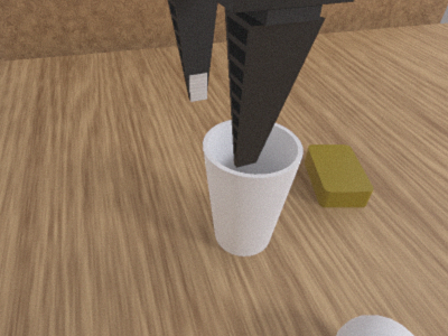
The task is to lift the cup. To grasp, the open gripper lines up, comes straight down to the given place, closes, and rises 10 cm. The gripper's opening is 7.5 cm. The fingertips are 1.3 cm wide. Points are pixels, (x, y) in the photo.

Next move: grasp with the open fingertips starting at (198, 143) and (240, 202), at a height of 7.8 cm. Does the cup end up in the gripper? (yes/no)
no
